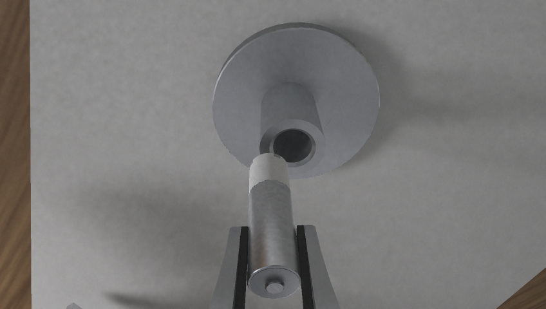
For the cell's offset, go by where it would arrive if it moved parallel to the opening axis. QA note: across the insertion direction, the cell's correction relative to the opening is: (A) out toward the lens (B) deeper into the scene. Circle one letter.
A

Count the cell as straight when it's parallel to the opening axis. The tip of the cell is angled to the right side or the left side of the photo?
It is angled to the left side.

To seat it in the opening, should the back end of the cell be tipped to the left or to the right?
left

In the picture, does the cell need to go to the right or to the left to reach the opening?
It needs to go to the right.

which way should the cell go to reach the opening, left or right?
right

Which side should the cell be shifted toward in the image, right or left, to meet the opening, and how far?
Right, 9.5 mm
